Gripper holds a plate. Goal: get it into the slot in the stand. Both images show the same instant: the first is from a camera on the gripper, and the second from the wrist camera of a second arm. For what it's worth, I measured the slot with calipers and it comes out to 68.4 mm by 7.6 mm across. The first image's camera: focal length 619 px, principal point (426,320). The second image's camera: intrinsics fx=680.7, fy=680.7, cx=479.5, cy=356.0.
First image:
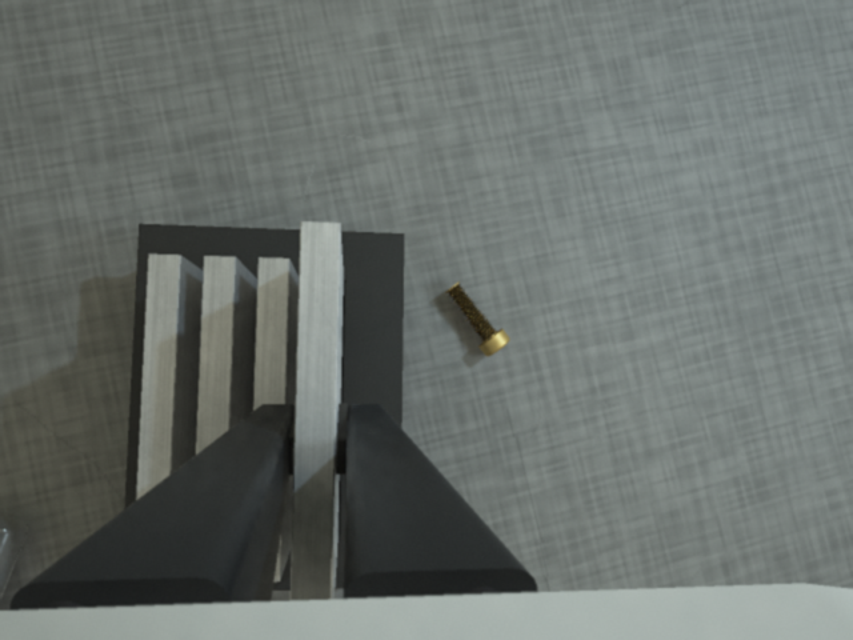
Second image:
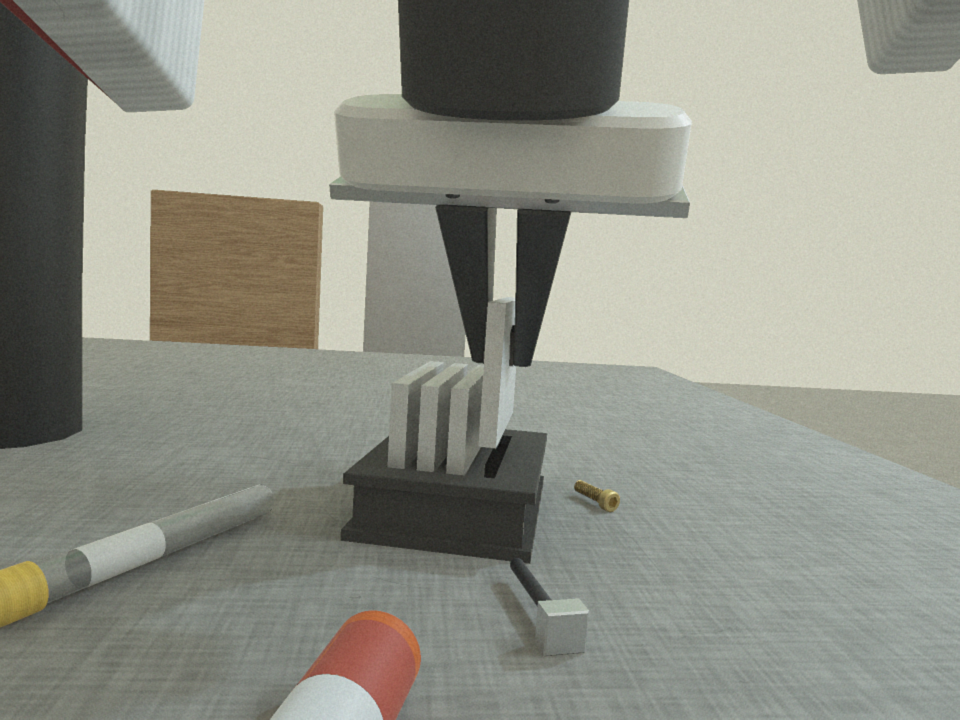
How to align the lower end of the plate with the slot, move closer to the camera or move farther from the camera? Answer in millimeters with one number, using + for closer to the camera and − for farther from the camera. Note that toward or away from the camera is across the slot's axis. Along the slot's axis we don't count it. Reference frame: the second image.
0.4

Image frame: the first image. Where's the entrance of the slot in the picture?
(328,408)

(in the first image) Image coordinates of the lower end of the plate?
(327,409)

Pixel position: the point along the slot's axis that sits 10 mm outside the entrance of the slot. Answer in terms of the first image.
(326,410)

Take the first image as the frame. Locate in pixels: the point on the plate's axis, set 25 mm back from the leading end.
(322,415)

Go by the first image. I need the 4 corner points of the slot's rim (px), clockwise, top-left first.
(316,279), (345,279), (340,541), (310,542)

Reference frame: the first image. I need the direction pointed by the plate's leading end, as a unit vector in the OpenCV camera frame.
[-0.12, 0.09, 0.99]

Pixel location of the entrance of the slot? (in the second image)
(495,453)

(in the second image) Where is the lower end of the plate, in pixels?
(497,428)

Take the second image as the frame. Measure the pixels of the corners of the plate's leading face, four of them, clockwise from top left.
(499,411), (512,413), (495,448), (478,447)

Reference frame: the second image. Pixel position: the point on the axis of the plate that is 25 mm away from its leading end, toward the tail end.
(501,368)

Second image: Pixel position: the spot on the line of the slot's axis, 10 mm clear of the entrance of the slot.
(497,430)

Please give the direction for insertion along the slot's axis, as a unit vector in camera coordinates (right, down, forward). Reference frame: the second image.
[-0.07, 0.99, 0.12]

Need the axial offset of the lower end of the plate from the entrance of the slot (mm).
11.0

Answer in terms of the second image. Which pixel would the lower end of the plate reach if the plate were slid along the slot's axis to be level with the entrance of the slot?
(495,453)

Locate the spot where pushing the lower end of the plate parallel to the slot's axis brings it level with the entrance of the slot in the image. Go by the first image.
(328,406)
